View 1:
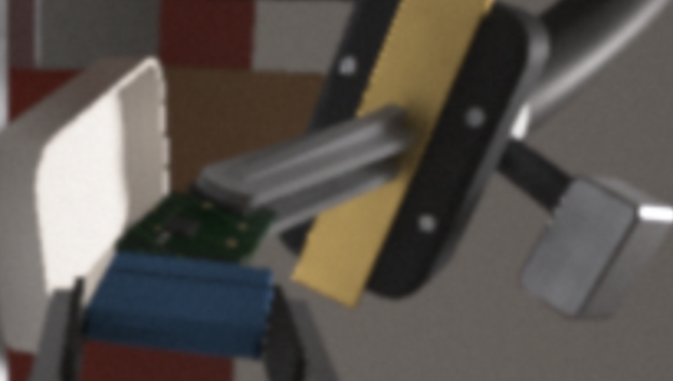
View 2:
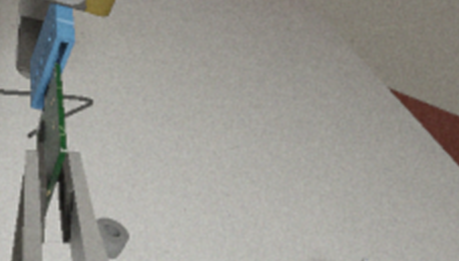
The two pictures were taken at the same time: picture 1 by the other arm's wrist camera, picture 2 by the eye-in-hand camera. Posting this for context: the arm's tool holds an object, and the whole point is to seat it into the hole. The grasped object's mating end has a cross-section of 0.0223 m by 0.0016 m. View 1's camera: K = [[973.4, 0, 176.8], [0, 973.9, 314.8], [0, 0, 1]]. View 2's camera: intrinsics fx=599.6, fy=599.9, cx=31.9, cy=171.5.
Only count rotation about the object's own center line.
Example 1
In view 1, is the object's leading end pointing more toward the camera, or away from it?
Toward
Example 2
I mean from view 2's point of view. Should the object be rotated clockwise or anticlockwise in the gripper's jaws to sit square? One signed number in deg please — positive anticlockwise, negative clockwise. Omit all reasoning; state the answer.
11
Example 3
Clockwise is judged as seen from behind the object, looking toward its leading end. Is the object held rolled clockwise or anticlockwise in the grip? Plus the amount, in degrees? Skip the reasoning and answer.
Clockwise, 11°
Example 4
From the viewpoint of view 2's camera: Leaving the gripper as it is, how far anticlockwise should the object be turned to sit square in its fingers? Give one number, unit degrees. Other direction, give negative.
11
